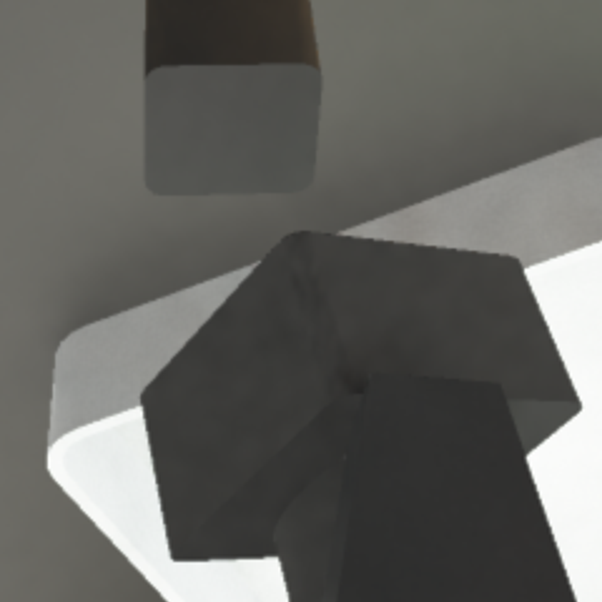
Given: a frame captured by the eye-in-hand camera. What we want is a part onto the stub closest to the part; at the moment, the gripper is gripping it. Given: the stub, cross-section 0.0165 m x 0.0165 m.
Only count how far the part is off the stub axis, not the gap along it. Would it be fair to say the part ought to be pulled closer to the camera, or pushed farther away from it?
pulled
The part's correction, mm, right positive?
-7.0 mm
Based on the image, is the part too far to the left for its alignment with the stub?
No
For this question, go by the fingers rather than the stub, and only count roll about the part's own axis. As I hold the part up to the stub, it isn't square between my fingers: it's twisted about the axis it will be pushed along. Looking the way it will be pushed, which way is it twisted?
Clockwise
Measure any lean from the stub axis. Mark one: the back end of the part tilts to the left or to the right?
right
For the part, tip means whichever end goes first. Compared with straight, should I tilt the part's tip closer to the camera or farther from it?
Farther from the camera.
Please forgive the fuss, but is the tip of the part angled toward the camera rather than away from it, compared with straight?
Yes
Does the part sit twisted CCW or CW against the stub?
It sits twisted 28.2° CW.
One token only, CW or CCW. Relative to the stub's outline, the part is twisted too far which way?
CW
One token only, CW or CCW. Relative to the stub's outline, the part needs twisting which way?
CCW
